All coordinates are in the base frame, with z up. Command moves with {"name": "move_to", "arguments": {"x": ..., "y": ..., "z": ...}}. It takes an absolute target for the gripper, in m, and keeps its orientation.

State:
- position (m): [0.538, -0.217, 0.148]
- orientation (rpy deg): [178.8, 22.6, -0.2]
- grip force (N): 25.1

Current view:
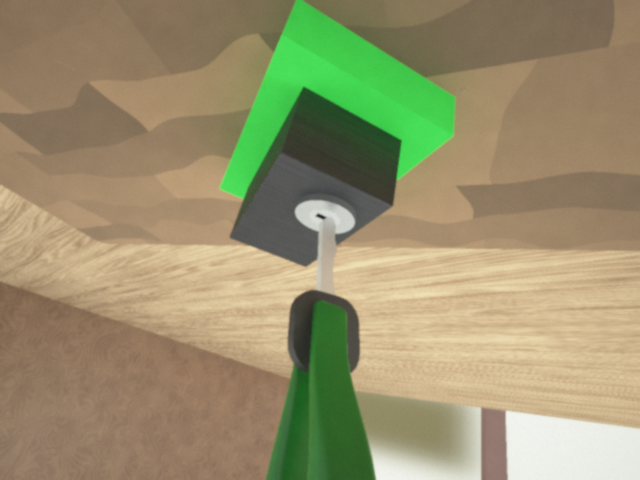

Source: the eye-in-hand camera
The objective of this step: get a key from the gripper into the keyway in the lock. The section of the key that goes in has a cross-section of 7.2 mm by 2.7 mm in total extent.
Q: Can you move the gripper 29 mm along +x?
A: {"name": "move_to", "arguments": {"x": 0.567, "y": -0.217, "z": 0.148}}
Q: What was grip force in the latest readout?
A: 25.1 N
